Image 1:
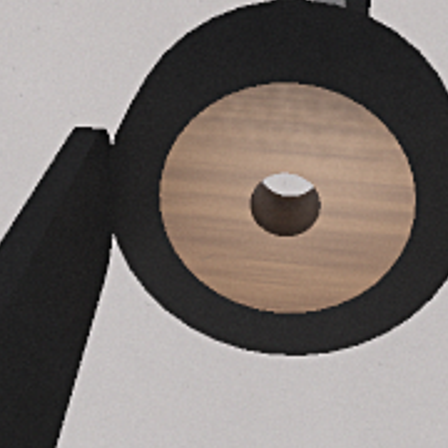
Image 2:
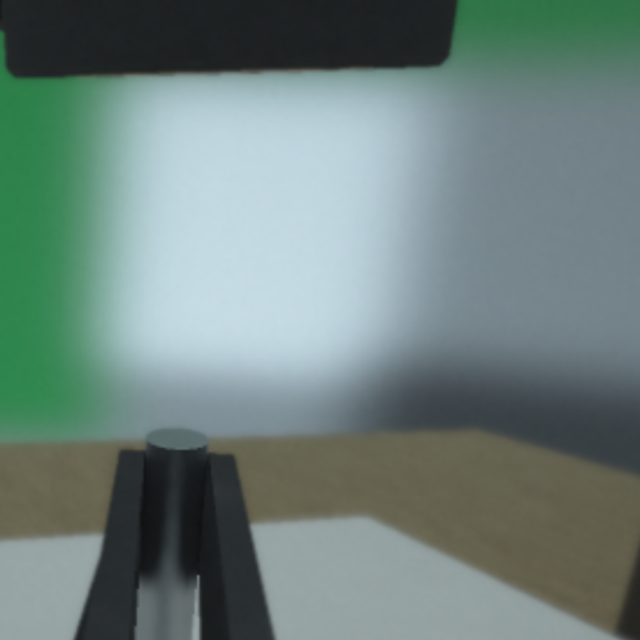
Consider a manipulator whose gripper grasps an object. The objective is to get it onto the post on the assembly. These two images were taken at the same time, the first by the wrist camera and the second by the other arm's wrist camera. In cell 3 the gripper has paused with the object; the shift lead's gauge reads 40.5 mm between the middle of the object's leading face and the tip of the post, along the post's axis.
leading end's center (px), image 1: (289, 166)
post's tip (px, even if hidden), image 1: (322, 62)
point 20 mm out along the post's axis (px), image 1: (314, 105)
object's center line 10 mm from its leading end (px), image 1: (286, 198)
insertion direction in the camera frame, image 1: [0.18, -0.51, 0.84]
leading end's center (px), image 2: (220, 73)
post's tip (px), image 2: (177, 438)
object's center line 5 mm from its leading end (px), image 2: (223, 17)
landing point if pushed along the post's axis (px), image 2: (192, 437)
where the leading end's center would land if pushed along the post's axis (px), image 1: (311, 65)
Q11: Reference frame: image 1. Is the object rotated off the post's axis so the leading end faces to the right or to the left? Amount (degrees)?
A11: left, 2°
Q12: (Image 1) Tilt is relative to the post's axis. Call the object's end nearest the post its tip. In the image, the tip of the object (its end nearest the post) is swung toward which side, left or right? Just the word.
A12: left
